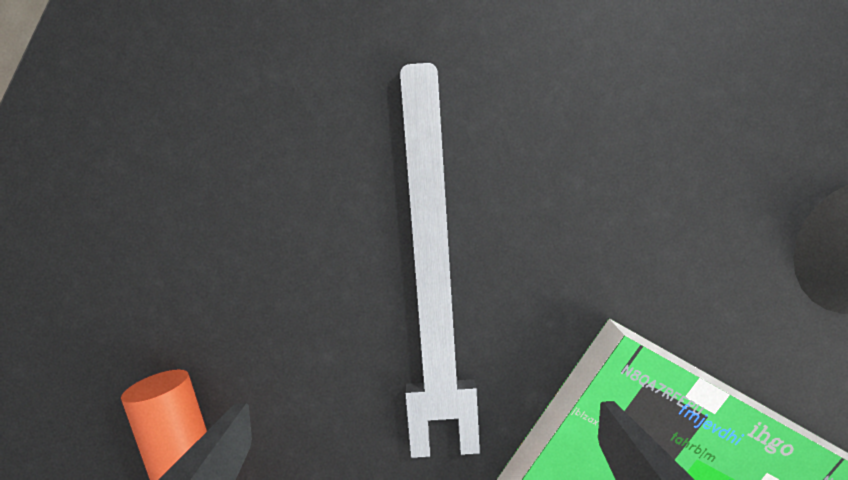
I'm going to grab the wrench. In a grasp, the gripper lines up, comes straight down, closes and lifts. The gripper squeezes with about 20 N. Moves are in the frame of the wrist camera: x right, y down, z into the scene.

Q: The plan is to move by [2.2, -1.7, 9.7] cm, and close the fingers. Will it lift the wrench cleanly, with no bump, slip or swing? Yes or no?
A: No

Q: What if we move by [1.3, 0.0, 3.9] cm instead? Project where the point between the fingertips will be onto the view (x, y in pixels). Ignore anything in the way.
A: [459, 384]

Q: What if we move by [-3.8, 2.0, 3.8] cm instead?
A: [323, 438]

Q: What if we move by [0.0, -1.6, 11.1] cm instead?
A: [424, 313]

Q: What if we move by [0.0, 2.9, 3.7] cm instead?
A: [424, 464]

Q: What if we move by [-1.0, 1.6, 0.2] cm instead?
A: [390, 471]

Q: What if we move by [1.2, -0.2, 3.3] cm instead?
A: [457, 384]
